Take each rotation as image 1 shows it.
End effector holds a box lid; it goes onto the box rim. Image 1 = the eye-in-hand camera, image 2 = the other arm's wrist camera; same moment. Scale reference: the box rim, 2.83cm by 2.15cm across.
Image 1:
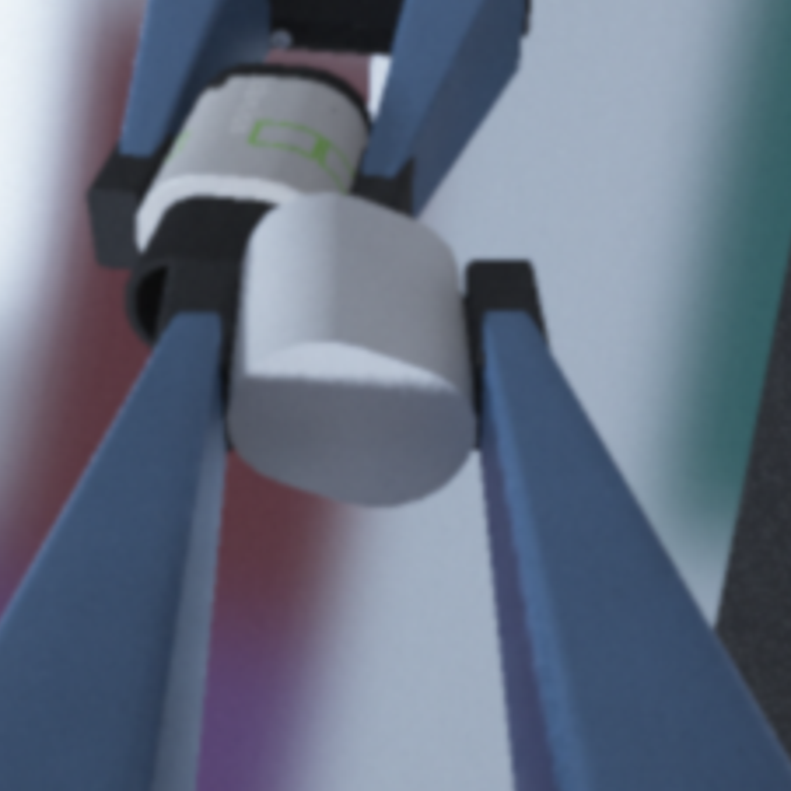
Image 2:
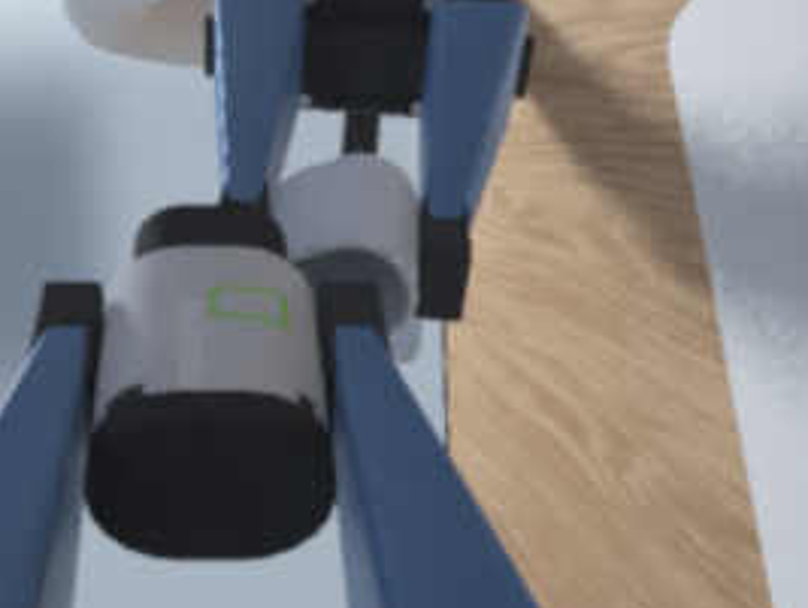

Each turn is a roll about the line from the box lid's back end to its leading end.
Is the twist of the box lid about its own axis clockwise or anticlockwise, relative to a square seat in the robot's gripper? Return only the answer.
clockwise
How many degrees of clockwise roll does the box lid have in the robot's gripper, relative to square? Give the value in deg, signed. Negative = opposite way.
25
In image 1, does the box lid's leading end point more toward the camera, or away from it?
away
